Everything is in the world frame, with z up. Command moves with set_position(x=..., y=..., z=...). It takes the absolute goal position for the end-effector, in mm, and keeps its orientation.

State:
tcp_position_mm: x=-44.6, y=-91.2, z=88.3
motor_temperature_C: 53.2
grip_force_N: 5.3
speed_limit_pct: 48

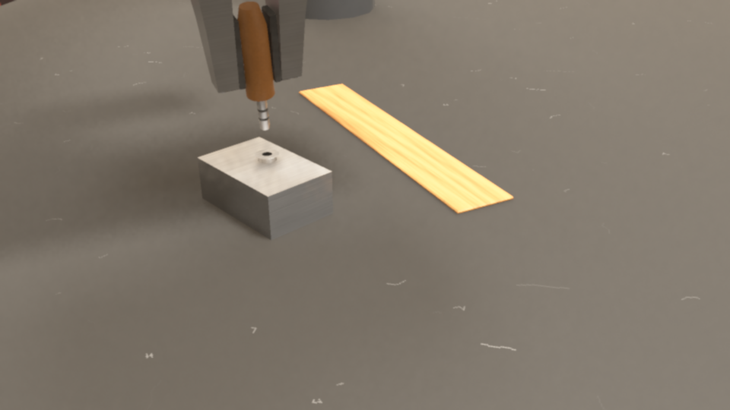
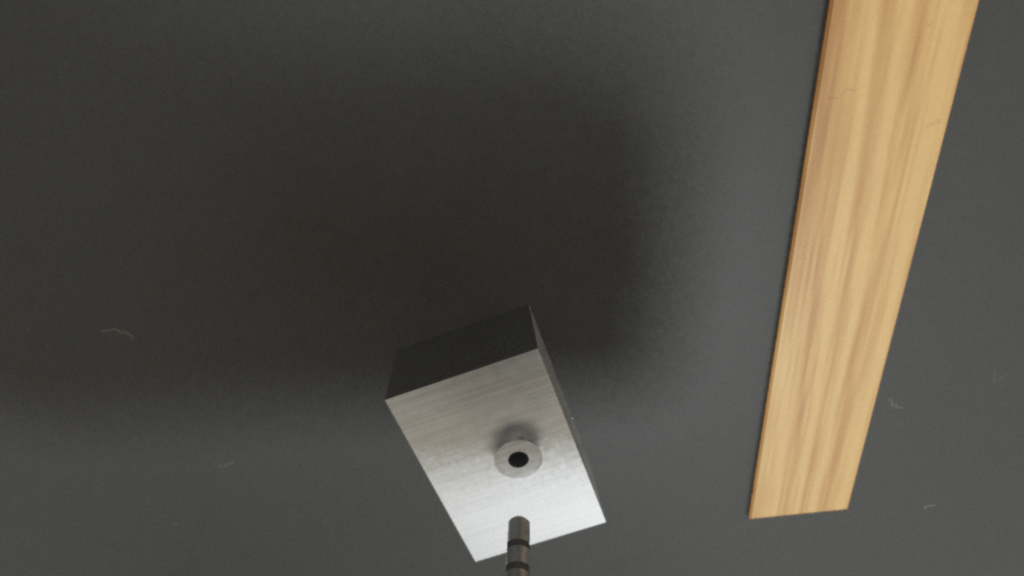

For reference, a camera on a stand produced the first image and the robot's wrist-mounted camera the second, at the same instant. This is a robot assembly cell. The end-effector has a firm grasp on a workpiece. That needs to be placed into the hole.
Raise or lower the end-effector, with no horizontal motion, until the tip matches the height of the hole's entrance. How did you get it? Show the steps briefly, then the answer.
Now at x=-44.6, y=-91.2, z=88.3
Move by x=0.0, y=0.0, z=-11.0
x: -44.6 + 0.0 = -44.6
y: -91.2 + 0.0 = -91.2
z: 88.3 - 11.0 = 77.3
=> set_position(x=-44.6, y=-91.2, z=77.3)

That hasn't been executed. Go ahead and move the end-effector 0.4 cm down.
set_position(x=-44.6, y=-91.2, z=84.3)
